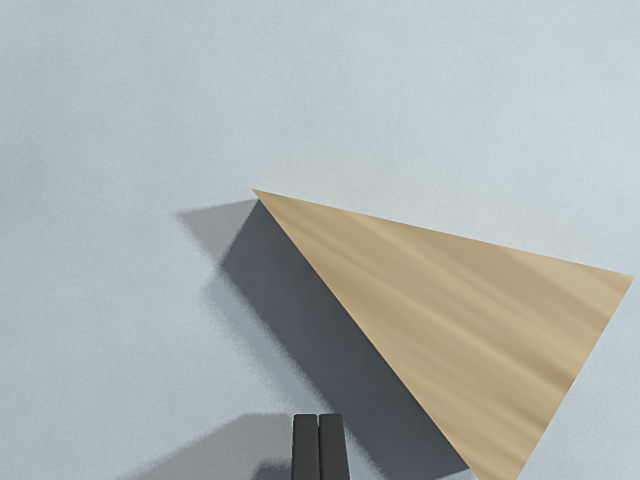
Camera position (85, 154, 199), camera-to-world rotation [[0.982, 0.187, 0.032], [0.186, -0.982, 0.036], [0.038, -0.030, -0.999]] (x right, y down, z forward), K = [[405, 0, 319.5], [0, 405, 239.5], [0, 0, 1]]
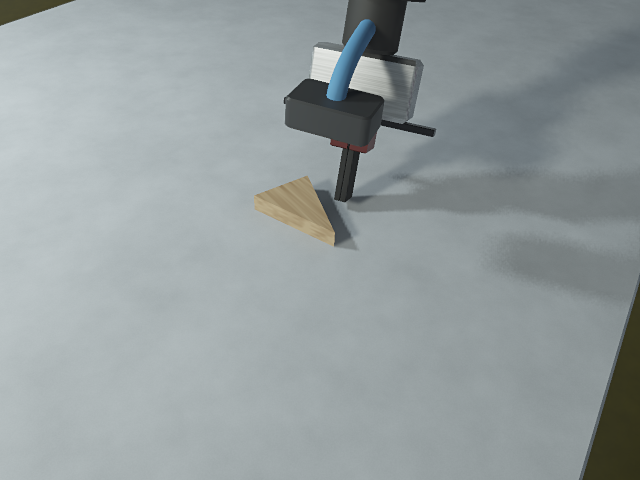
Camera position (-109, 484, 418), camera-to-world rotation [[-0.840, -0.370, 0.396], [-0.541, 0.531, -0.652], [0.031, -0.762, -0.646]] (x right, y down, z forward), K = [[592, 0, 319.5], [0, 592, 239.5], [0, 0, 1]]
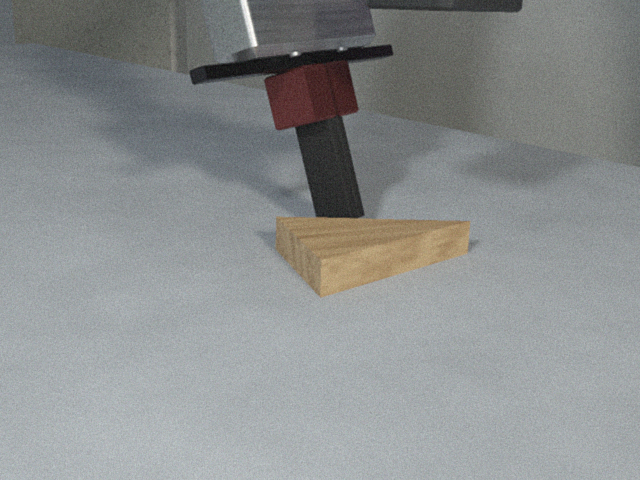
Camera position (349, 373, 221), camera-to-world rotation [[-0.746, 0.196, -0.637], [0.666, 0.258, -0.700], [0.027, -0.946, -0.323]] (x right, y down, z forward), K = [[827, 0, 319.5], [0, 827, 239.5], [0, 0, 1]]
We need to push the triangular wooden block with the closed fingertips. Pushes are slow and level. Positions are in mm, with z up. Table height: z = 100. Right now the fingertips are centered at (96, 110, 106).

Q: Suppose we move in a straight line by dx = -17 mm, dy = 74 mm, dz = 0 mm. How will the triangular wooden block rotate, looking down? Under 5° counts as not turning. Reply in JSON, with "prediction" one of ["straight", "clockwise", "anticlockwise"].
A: {"prediction": "clockwise"}
